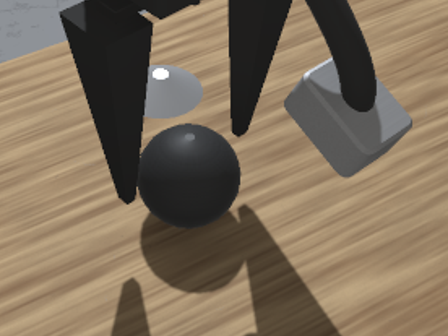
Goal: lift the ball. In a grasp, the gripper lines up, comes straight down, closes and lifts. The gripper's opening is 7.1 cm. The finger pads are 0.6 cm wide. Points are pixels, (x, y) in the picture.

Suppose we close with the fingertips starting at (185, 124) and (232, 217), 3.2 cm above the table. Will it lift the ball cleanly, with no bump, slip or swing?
Yes
